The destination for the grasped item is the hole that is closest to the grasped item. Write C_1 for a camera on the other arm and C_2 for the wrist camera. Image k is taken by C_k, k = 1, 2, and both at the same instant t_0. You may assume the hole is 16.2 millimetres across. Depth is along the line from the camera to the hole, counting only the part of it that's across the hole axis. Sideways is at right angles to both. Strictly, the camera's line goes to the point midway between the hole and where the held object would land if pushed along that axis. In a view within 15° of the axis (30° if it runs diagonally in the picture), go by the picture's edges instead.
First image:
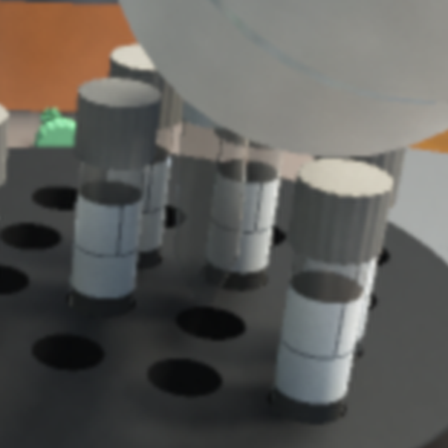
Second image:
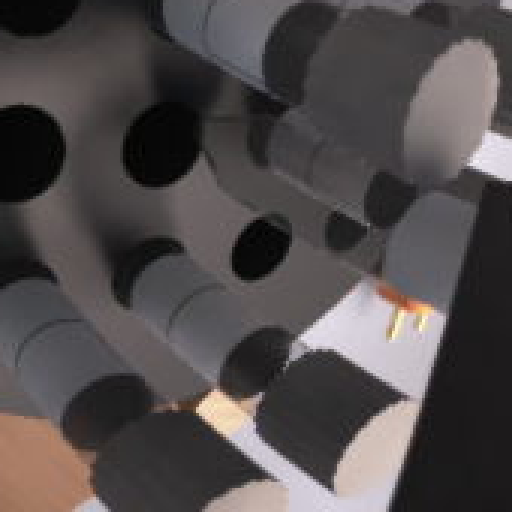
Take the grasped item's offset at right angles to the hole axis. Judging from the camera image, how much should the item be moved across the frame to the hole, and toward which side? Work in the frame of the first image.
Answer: 2.2 mm toward the right
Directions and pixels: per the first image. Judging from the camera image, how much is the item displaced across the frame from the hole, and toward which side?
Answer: 2.2 mm toward the left
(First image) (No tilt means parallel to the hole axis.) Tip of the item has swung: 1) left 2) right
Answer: 2
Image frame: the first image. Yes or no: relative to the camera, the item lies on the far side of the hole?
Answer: Yes
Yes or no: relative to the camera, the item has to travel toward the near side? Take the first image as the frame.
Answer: Yes
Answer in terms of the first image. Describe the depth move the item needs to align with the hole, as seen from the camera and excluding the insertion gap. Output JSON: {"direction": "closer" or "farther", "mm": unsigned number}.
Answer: {"direction": "closer", "mm": 6.8}
